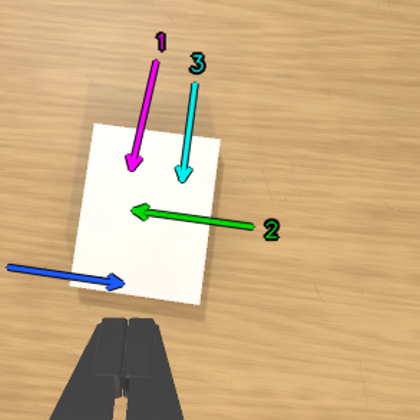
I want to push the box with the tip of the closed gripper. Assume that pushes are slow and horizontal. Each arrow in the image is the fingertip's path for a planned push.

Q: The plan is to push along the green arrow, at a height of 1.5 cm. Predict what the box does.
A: It slides along with almost no turn.
